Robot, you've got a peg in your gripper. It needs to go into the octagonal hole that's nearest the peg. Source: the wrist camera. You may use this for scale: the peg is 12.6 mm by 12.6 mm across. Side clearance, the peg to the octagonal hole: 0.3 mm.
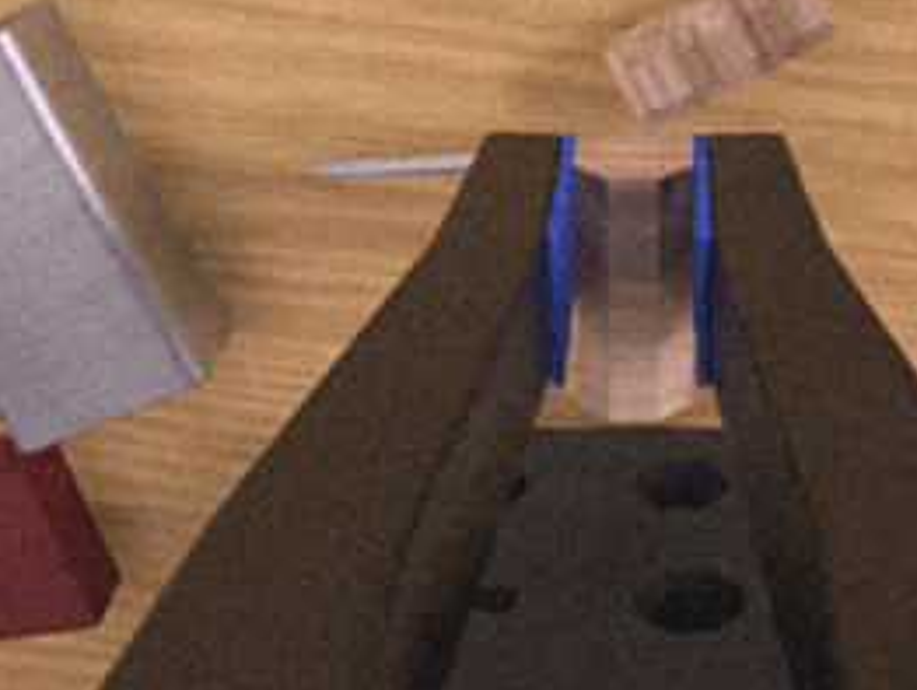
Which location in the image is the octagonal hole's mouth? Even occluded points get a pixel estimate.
(688, 598)
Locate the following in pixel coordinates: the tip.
(635, 393)
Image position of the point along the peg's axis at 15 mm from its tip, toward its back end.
(634, 274)
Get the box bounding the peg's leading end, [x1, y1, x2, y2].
[579, 367, 691, 421]
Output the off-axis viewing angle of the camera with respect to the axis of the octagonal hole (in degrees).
53.1
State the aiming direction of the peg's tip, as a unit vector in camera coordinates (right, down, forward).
[0.00, 0.95, 0.31]
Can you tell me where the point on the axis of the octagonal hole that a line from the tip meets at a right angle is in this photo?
(690, 396)
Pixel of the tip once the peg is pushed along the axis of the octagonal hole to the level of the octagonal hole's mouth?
(637, 595)
